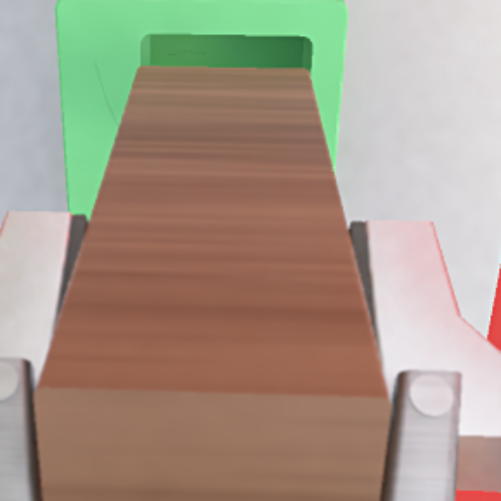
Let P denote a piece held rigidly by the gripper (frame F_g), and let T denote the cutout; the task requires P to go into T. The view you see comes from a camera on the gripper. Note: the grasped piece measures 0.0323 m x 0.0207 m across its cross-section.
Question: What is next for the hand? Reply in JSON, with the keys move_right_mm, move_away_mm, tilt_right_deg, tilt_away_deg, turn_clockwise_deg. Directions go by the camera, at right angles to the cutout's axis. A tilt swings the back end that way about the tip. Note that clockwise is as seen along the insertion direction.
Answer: {"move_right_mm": 0.5, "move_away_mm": -0.3, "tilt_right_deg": 0, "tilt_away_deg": 0, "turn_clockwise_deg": 0}
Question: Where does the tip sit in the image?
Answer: (222, 119)
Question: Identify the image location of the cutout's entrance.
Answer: (225, 90)
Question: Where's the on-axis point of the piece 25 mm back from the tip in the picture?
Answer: (220, 173)
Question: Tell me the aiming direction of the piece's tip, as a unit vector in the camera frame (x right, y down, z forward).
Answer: [0.04, -0.45, 0.89]
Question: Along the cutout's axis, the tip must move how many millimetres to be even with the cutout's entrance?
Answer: 16.4 mm
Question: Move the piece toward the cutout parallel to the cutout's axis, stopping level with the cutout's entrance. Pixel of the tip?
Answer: (222, 91)
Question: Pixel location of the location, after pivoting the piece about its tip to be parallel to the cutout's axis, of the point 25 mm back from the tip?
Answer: (220, 173)
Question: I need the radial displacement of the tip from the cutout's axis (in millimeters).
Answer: 0.6
